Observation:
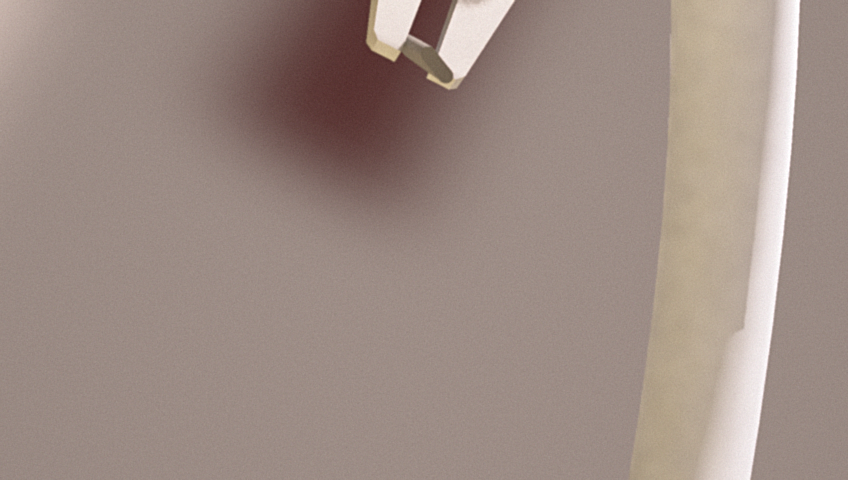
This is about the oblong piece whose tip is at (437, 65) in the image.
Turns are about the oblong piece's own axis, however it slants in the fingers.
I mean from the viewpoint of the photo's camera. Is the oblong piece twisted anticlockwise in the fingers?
No

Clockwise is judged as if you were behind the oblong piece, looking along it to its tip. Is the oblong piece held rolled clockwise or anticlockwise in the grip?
Anticlockwise

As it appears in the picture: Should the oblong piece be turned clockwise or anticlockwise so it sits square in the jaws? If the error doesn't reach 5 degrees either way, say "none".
Anticlockwise
